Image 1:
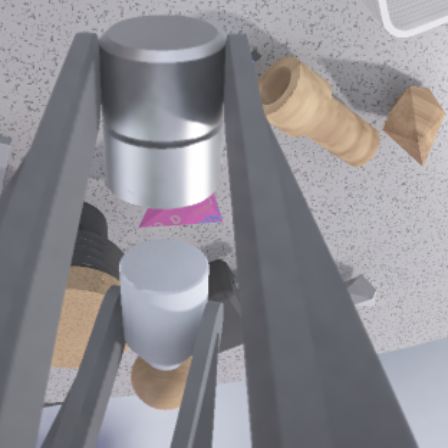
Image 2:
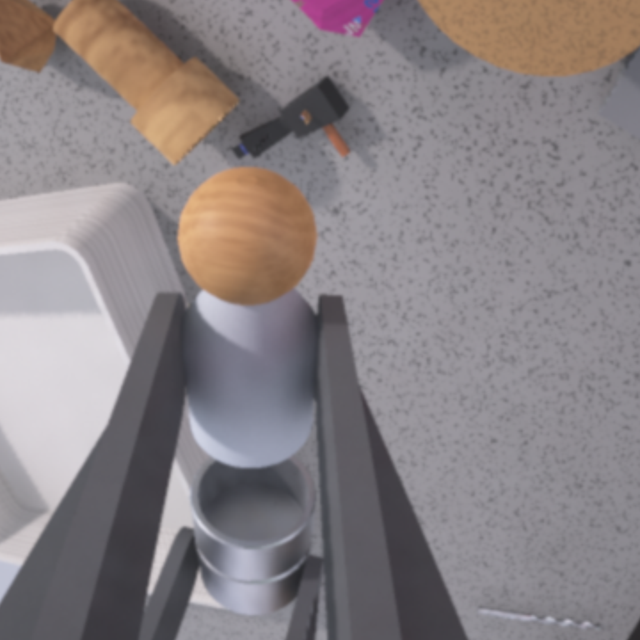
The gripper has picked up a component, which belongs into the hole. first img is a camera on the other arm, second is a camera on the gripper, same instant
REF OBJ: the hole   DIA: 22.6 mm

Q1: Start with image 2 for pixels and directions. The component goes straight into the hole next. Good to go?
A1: Yes. It's lined up and straight, so slide it straight in.
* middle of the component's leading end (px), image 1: (164,263)
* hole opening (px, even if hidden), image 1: (163,177)
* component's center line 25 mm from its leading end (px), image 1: (164,334)
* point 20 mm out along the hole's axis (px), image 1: (163,247)
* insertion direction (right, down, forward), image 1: [0.01, -0.93, -0.36]
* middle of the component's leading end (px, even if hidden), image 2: (251,418)
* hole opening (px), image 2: (252,492)
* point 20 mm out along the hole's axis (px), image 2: (251,435)
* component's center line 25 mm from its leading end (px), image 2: (249,321)
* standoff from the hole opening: 25.0 mm
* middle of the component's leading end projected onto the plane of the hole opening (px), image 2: (252,492)
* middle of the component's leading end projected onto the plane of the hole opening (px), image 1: (163,177)
